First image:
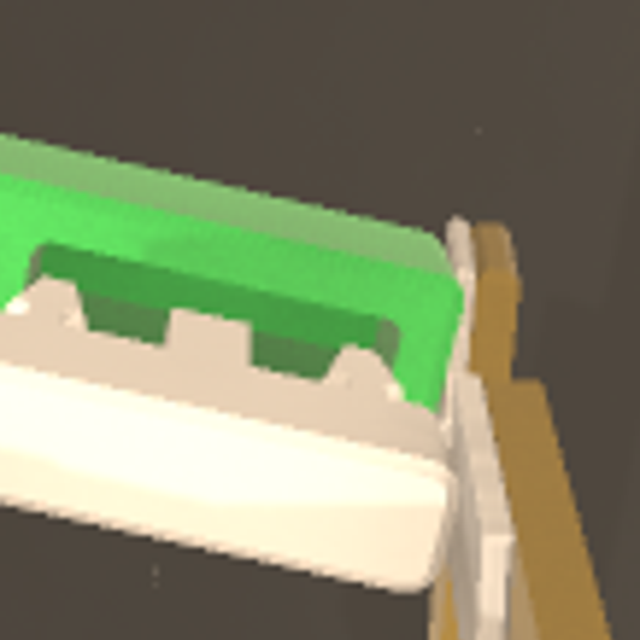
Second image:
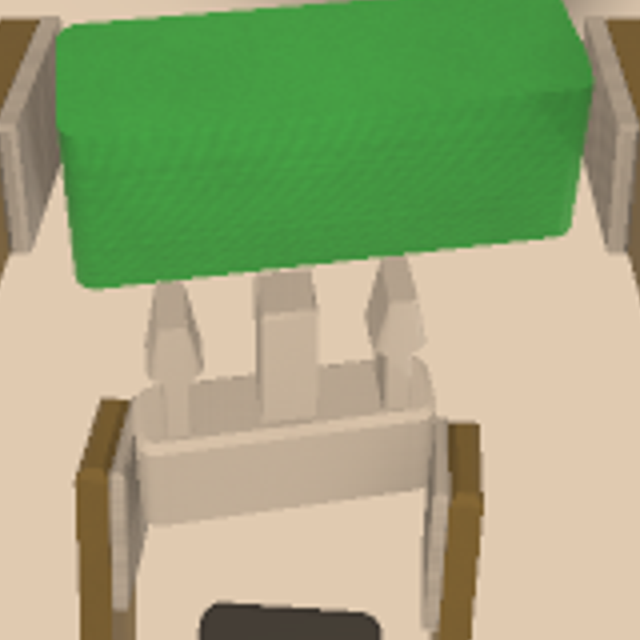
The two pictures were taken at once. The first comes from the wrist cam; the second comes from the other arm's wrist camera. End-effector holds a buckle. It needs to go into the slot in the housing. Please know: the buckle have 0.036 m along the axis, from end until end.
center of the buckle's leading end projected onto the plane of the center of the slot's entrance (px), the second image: (286, 218)
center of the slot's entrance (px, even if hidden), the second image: (281, 220)
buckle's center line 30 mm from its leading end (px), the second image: (285, 449)
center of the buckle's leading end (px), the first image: (201, 352)
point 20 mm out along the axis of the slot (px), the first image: (205, 379)
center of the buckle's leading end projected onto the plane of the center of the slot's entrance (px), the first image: (204, 319)
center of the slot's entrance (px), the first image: (210, 324)
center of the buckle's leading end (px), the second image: (286, 291)
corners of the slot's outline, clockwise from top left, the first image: (34, 238), (405, 322), (383, 408), (15, 325)

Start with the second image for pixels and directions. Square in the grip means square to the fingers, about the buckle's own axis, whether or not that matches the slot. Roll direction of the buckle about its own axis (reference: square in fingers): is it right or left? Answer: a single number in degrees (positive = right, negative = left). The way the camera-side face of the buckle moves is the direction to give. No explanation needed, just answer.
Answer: +13
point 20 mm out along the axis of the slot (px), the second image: (281, 338)
